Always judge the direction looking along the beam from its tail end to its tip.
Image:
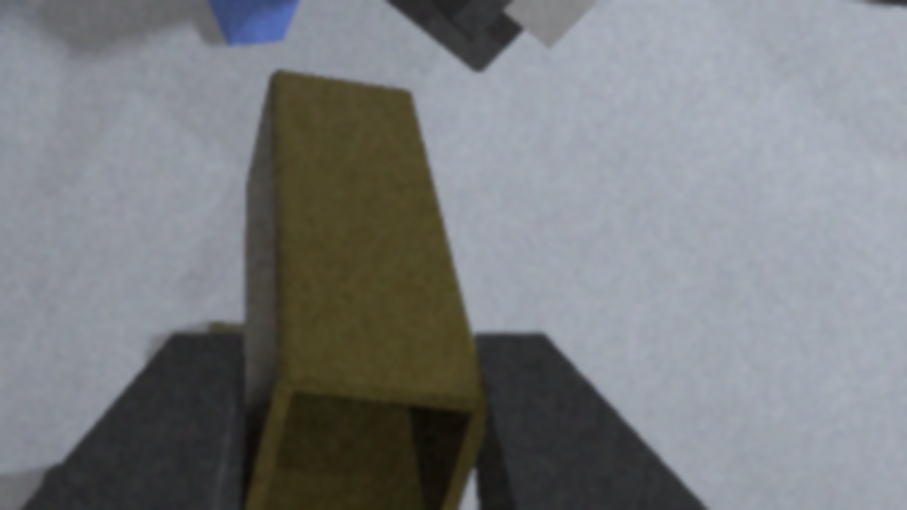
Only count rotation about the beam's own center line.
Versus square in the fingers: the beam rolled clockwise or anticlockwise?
Clockwise
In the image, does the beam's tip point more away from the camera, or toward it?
Away
